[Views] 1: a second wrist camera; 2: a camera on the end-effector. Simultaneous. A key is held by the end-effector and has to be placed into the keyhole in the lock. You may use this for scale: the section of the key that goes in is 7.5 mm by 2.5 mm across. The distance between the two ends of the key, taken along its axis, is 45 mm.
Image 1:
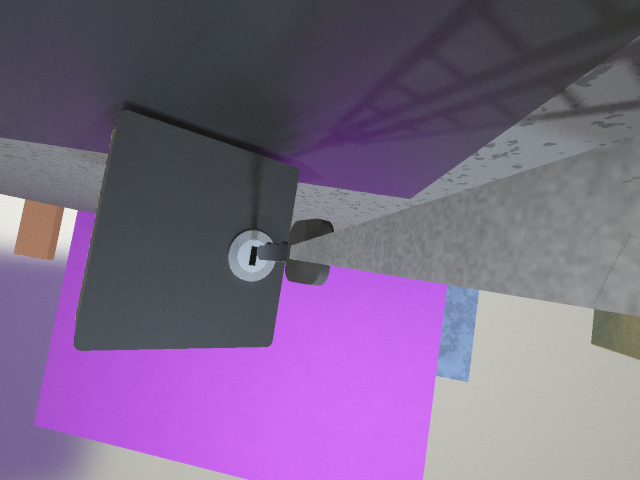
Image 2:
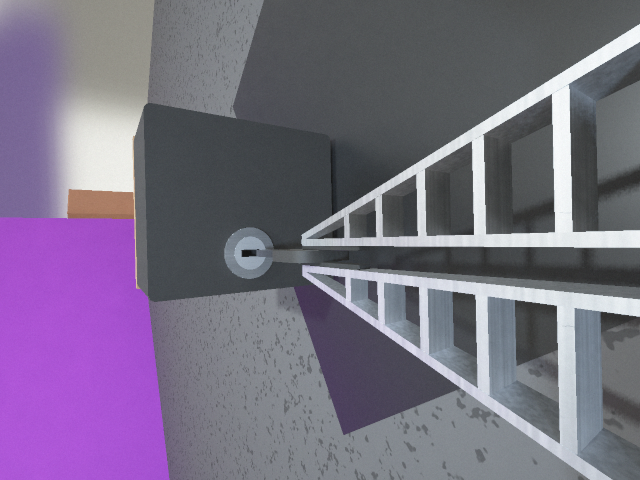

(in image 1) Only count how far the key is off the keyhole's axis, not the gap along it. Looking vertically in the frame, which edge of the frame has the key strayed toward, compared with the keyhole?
The top edge

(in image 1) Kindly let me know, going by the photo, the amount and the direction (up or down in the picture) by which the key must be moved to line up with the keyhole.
Down, 2.6 mm

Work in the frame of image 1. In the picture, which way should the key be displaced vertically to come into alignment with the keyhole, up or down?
Down

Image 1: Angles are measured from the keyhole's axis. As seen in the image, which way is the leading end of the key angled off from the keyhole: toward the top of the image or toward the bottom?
bottom

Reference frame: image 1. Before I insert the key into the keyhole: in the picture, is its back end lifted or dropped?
Lifted

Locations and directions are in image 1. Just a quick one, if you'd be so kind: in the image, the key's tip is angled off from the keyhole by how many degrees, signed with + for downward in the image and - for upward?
+2°
